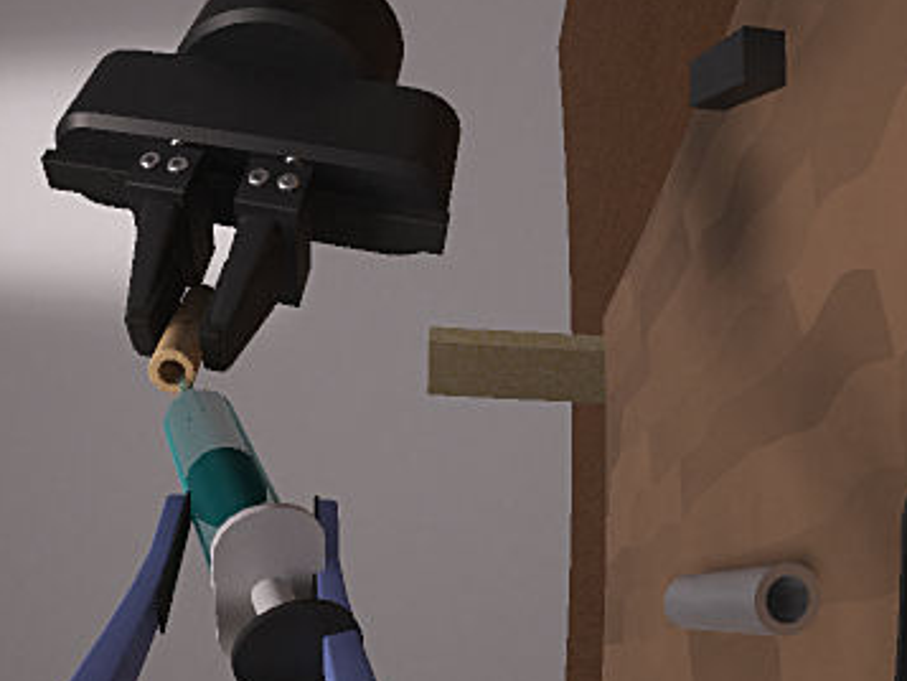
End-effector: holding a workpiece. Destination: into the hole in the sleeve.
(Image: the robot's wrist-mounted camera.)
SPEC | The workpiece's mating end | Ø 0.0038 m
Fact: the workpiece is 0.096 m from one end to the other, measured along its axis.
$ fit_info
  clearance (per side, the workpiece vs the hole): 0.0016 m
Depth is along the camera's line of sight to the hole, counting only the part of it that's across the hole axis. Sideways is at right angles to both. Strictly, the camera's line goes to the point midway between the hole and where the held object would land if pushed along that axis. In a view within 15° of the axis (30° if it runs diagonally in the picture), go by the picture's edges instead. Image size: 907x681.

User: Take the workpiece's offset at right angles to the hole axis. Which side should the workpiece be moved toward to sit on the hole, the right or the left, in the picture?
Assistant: left
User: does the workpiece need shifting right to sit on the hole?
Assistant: no
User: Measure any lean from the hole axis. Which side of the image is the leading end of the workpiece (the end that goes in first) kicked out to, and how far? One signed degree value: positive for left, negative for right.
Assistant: 17°
